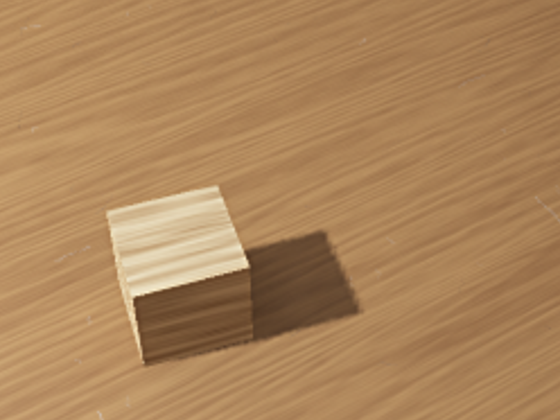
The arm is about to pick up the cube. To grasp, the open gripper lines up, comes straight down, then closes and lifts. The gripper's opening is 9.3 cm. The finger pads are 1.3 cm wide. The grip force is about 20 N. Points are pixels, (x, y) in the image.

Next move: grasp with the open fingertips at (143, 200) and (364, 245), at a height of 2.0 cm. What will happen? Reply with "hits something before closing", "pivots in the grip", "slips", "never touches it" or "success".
slips
